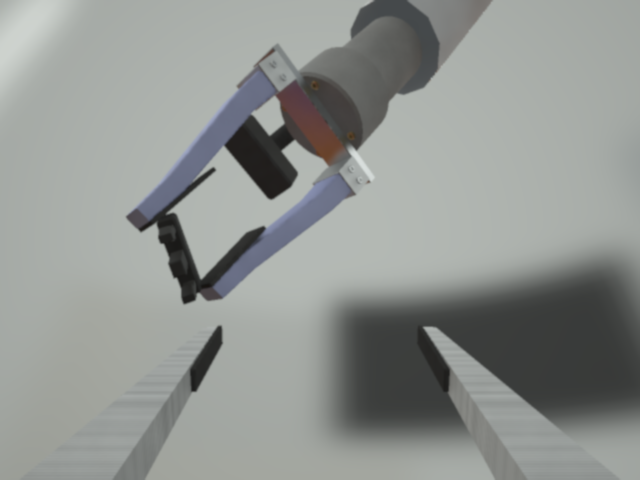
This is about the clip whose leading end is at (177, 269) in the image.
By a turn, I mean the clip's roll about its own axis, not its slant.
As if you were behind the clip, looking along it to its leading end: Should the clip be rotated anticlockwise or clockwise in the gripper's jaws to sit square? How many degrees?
Clockwise, 22 degrees

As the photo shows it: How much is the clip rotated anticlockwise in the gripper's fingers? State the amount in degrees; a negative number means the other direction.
-22

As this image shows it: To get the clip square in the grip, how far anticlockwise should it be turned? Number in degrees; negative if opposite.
22
